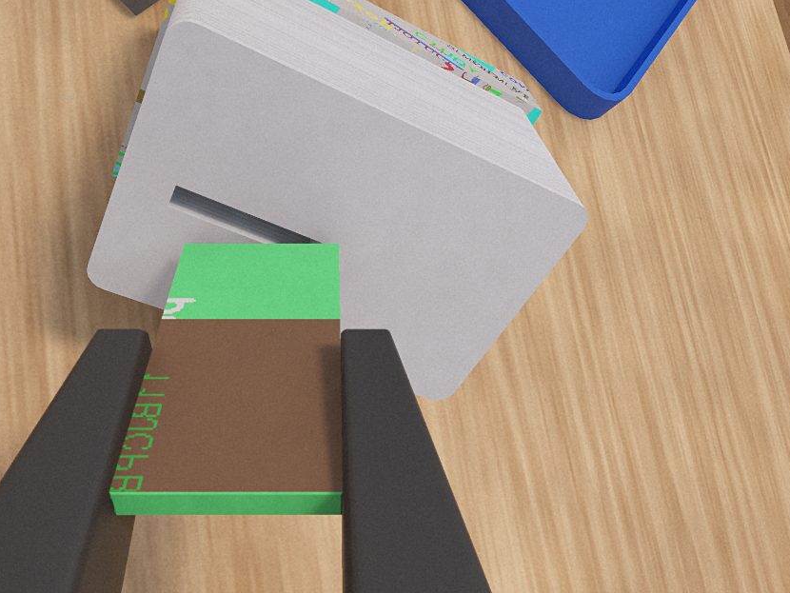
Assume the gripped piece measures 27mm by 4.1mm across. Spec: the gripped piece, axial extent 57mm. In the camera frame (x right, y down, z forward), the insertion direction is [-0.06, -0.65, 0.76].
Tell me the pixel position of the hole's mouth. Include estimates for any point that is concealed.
x=246, y=225

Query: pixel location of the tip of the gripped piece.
x=262, y=252

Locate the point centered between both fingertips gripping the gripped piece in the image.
x=247, y=356

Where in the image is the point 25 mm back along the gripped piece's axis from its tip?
x=250, y=338

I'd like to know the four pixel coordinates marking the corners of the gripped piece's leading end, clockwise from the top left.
x=184, y=242, x=339, y=242, x=339, y=262, x=187, y=262

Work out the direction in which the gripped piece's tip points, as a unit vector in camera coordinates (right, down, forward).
[0.00, -0.63, 0.78]

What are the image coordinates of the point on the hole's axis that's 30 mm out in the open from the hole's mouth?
x=240, y=330

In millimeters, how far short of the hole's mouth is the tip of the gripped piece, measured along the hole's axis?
3 mm

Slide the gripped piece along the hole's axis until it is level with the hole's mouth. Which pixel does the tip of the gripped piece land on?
x=262, y=244

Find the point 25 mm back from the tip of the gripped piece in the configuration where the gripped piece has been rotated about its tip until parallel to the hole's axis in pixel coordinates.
x=260, y=342

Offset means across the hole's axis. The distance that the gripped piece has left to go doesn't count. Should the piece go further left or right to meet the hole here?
left

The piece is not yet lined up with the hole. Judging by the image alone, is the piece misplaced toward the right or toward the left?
Toward the right

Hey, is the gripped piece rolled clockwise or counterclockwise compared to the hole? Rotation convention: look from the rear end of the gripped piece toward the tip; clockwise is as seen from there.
Counterclockwise

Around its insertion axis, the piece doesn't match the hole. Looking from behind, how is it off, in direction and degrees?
Counter-clockwise by 26°

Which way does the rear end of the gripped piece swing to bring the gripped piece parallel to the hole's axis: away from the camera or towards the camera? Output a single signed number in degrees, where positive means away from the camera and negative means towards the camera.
1

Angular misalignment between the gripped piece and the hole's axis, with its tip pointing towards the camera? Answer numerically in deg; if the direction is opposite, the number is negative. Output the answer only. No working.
-1

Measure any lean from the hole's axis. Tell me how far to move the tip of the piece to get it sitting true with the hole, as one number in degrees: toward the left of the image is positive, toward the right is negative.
3°

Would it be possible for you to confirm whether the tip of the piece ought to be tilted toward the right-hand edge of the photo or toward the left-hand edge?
It ought to be tilted toward the left-hand edge.

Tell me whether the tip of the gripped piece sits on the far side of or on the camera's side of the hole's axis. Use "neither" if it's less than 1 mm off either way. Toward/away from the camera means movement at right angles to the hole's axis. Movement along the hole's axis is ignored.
Far side

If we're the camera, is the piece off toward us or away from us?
away from us
